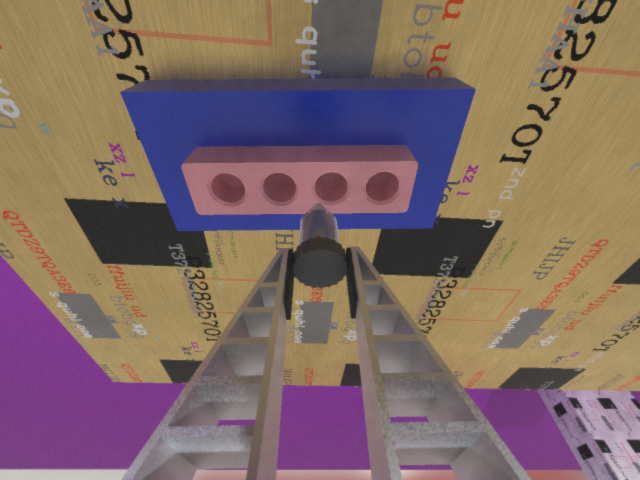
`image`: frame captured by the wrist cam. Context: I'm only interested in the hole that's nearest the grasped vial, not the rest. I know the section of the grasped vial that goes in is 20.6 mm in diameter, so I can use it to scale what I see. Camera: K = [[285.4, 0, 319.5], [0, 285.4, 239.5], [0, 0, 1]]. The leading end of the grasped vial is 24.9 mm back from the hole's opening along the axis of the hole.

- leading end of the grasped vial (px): (317, 206)
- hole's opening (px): (331, 188)
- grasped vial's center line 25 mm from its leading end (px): (318, 231)
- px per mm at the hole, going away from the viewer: 1.3
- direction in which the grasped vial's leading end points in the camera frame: [-0.03, -0.64, 0.77]
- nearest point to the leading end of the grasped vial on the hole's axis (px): (332, 209)
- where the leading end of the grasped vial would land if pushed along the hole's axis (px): (317, 186)

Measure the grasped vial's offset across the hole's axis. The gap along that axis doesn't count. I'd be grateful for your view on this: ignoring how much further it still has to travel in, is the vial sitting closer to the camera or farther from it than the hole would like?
closer
